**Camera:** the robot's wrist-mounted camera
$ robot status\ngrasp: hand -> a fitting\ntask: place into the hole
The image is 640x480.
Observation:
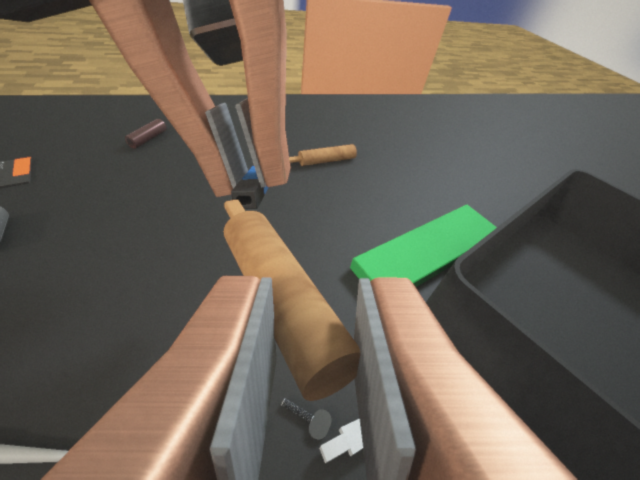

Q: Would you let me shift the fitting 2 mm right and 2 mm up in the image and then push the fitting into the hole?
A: Not yet. That move goes the wrong way. Swing the fitting's back end 28° left and 10° up in the image, pivoting on its tip. Turn it 2° counterclockwise, as seen from its back end. Move the fitting 2 mm right and 2 mm down in the image. Then guide it straight in.

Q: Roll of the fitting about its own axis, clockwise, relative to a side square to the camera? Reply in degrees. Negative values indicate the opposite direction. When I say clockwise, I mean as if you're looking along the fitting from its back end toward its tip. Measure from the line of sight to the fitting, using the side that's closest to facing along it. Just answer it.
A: 21
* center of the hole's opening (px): (244, 200)
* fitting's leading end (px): (231, 204)
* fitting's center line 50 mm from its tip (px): (292, 305)
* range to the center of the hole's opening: 11.9 cm
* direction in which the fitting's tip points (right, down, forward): [-0.48, -0.54, 0.69]
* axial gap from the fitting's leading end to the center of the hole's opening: 10 mm
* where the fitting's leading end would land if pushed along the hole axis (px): (238, 194)
